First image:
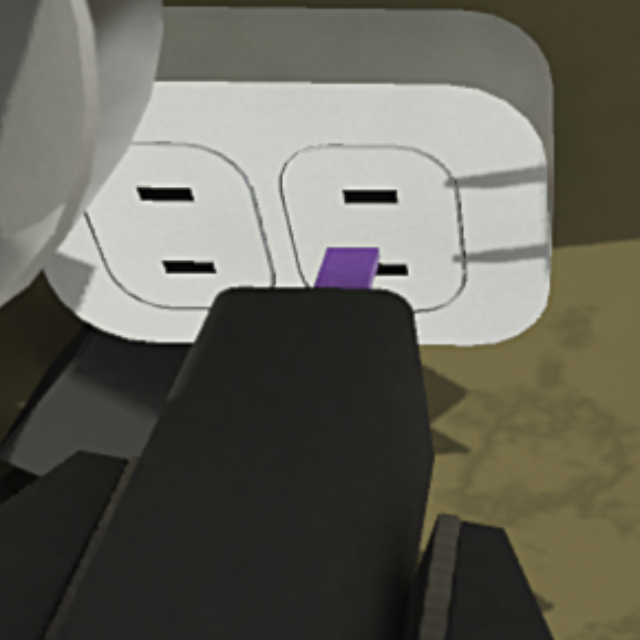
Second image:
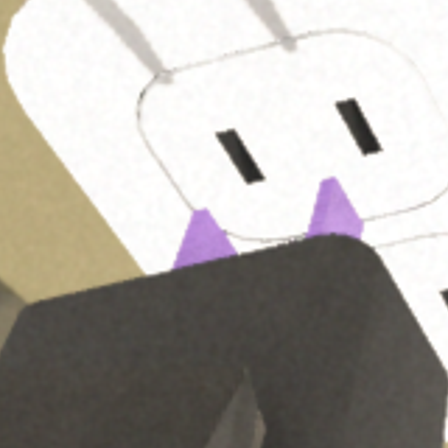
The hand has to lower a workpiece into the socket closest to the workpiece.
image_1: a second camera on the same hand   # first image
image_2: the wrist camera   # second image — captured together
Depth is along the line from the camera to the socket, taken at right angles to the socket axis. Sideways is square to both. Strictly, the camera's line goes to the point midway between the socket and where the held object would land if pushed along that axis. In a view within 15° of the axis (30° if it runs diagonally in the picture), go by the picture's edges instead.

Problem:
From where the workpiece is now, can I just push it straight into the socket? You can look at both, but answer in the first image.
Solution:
Yes. It's lined up and straight, so guide it straight in.
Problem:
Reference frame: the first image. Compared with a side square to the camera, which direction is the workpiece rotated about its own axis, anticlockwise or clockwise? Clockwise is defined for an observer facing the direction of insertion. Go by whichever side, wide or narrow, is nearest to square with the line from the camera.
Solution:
anticlockwise
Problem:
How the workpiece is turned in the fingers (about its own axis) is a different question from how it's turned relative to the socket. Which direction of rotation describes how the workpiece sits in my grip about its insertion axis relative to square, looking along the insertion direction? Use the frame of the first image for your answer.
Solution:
Counterclockwise
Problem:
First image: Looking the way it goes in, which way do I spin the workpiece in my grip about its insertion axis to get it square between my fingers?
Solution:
Clockwise
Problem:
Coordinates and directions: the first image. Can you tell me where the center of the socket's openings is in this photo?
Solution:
(376, 234)
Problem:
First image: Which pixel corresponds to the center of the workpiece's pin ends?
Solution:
(361, 288)
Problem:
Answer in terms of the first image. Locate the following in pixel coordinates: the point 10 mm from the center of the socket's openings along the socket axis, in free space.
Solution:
(362, 284)
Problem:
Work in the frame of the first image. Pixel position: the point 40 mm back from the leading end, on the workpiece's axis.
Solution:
(275, 580)
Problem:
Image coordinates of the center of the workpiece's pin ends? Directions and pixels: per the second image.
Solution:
(279, 214)
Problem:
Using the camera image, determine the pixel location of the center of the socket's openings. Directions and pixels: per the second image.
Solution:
(299, 142)
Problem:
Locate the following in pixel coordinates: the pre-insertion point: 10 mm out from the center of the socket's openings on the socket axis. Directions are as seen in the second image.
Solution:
(278, 212)
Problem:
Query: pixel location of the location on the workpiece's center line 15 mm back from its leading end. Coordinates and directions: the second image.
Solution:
(243, 339)
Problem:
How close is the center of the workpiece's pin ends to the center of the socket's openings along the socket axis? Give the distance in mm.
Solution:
10.5 mm
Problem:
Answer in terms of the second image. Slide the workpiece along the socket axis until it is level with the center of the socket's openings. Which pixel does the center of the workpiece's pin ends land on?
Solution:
(301, 141)
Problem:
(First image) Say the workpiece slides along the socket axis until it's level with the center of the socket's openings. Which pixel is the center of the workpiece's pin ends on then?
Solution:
(376, 235)
